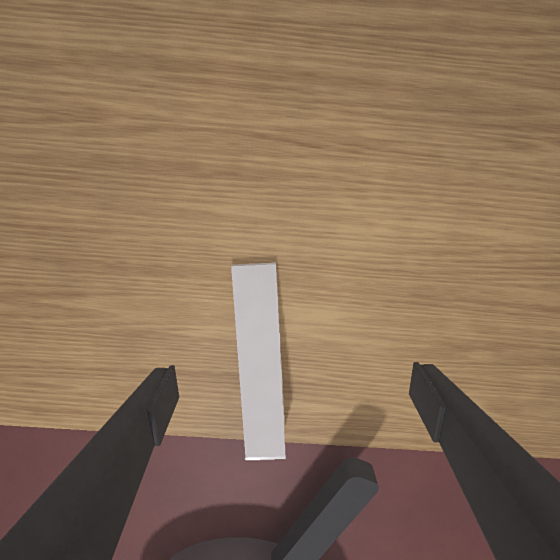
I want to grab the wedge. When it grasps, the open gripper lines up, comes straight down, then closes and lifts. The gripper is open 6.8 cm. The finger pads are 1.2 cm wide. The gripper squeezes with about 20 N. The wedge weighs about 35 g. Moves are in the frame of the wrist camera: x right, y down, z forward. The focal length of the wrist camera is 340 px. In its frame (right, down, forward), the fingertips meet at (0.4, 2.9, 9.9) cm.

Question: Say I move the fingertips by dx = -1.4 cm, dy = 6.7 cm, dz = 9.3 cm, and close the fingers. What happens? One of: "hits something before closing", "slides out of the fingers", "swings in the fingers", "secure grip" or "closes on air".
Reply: closes on air

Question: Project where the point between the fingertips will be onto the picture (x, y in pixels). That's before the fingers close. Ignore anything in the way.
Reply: (263, 449)

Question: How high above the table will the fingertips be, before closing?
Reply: 3.2 cm
